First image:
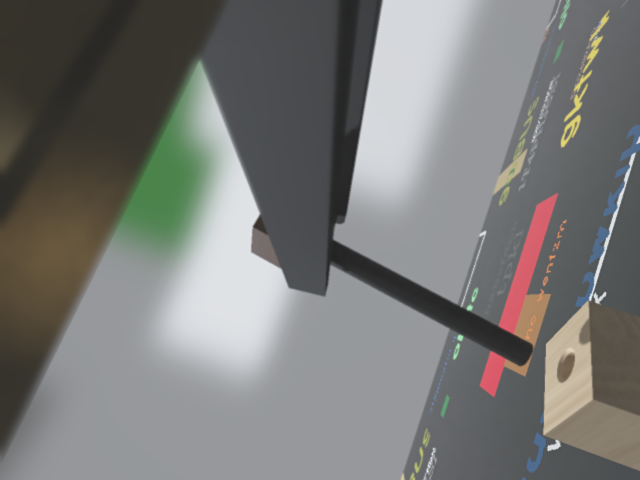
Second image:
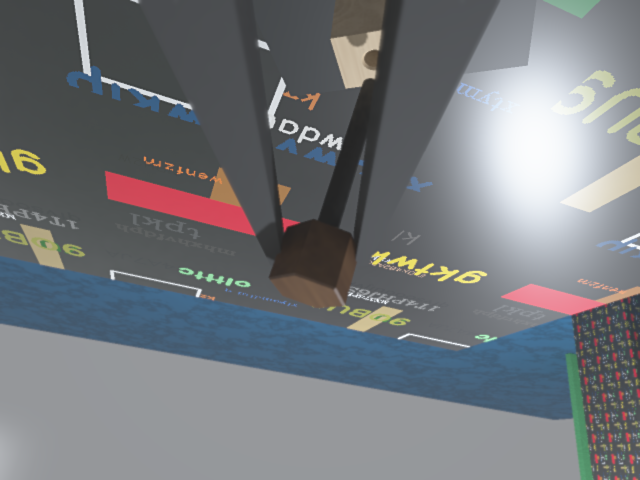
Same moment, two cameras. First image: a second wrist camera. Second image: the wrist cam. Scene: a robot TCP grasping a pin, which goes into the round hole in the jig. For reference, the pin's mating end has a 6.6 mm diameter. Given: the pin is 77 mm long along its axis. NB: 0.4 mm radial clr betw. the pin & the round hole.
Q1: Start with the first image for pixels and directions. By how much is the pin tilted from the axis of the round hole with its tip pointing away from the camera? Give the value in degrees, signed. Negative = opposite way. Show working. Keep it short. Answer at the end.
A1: If it were straight, the pin would be seen about 72° from end-on
It's seen about 75° from end-on
Its tail end leans 75 - 72 = 3° farther from the camera, so its tip points closer to the camera
=> -3
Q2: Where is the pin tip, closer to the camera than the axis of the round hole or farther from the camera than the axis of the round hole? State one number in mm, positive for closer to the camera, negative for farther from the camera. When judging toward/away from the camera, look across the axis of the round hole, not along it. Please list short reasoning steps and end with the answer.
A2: The first image: tip at (527, 355), round hole at (565, 365)
The second image: tip at (372, 84), round hole at (374, 60)
Let g be the gap along the axis, d the offset away from the first image's camera, and s the offset downward in the first image
s ≈ 0.9 mm
In the first image it looks 8.6 mm out along the axis: 0.93 g + 0.37 d = 8.6
In the second image it looks 7.7 mm out along the axis: 0.67 g + 0.68 d + 0.29 s = 7.7
Solving: g = 8.1 mm, d = 3.0 mm
=> -3.0
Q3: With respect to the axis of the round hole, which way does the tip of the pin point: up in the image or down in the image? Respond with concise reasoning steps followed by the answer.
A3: Tip at (527, 355)
50 mm back along its center line: (353, 263)
If it were straight, that would be at (340, 290)
The difference has a component of 30.5 px up in the image
At about 3.7 px/mm, that's 30.5 / 3.7 = 8.2 mm
Its tail end leans asin(8.2 / 50) = 9° that way, so its tip points down in the image
=> Down
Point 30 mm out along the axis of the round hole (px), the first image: (445, 323)
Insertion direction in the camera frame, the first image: [0.94, 0.32, -0.14]
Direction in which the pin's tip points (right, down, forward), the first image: [0.87, 0.46, -0.19]
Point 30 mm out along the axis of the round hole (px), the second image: (369, 130)
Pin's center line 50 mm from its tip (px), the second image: (333, 208)
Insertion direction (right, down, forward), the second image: [0.10, -0.90, 0.43]
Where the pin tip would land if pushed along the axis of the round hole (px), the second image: (373, 67)
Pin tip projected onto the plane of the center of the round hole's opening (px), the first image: (559, 367)
